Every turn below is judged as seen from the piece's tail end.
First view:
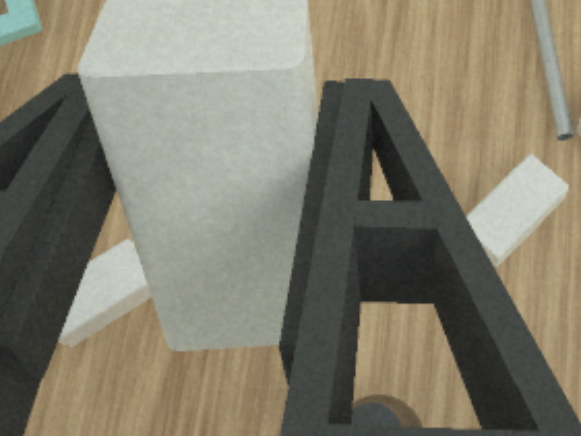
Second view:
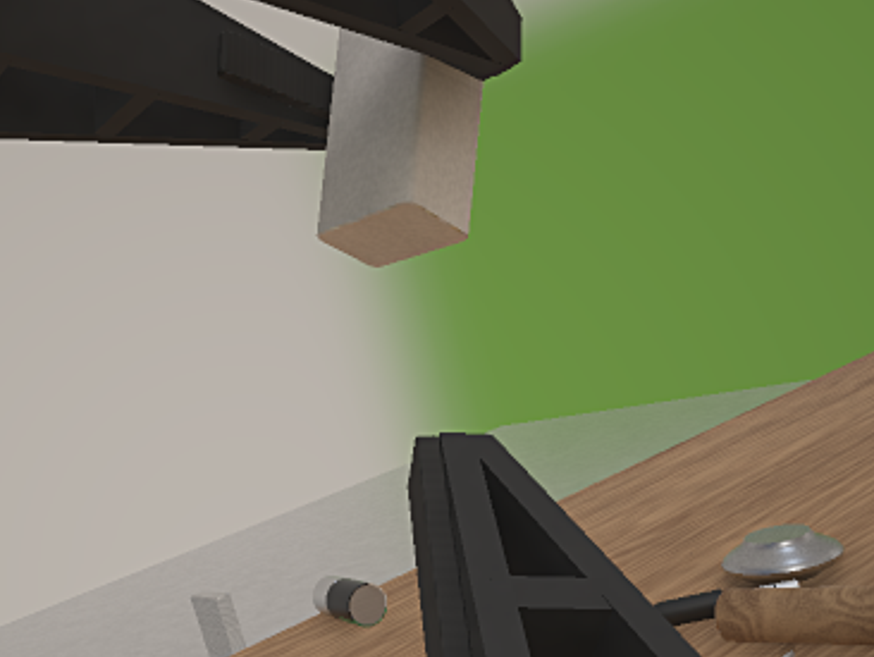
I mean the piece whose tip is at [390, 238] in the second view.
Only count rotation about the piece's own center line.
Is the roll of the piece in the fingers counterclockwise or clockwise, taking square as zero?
counterclockwise

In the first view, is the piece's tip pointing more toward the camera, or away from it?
away

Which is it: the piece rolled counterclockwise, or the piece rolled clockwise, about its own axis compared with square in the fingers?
counterclockwise
